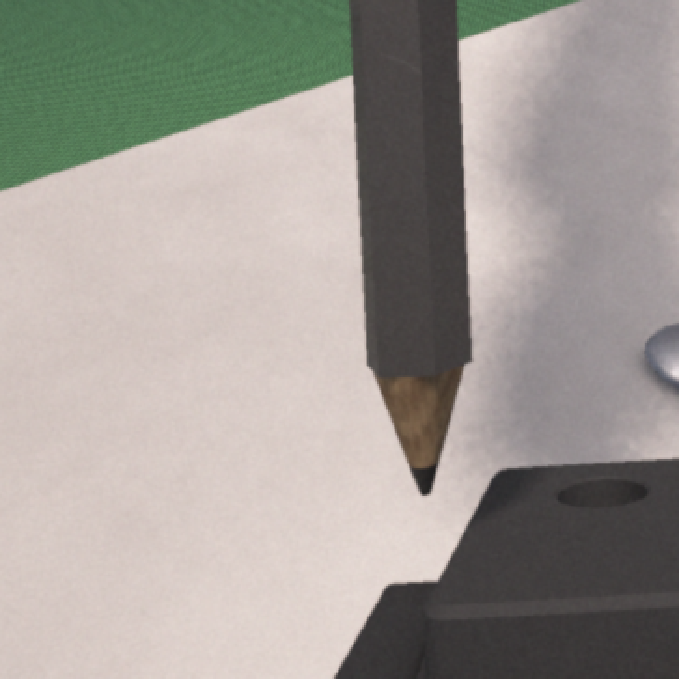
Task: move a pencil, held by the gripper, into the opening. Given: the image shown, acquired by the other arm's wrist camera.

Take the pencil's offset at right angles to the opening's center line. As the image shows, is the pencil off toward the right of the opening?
No

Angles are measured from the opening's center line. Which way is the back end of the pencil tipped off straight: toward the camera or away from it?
The back end is tipped toward the camera.

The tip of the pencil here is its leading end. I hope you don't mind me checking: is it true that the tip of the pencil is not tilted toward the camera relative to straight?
Yes

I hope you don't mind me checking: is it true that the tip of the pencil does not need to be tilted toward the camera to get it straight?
No

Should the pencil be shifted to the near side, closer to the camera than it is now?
No

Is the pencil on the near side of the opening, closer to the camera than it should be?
Yes
